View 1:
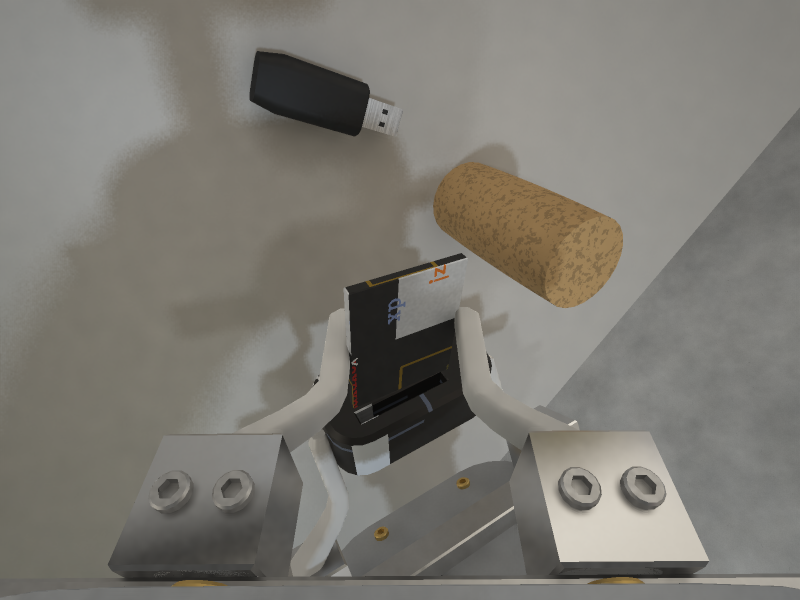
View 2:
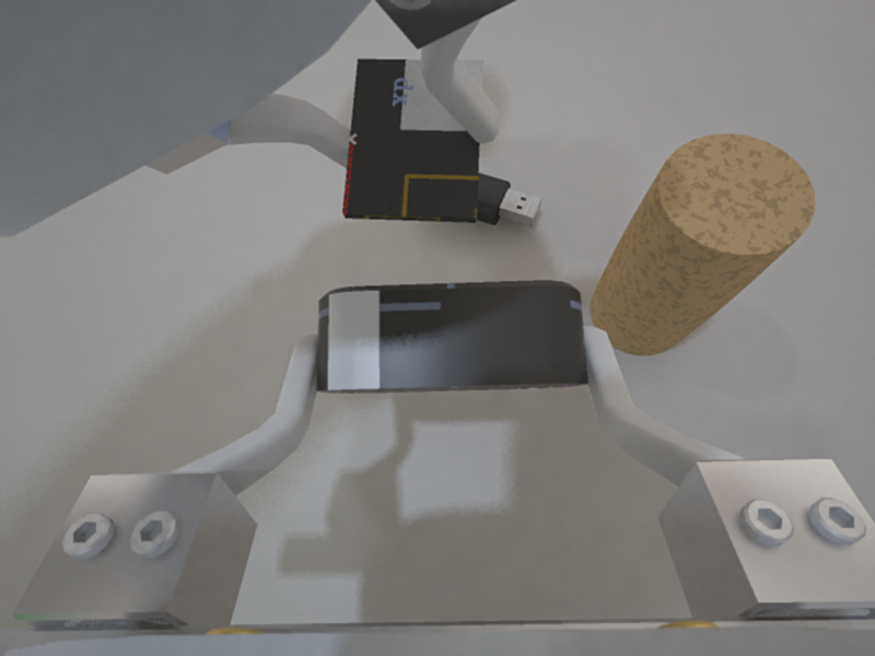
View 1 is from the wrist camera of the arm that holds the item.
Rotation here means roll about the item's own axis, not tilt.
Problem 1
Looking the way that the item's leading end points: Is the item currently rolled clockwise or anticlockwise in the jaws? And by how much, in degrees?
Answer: 29 degrees anticlockwise
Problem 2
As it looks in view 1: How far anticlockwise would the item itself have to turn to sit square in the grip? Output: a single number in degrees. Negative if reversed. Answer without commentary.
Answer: -29
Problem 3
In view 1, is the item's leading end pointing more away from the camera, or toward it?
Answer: Away
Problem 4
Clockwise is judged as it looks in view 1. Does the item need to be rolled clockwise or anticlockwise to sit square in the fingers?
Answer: Clockwise
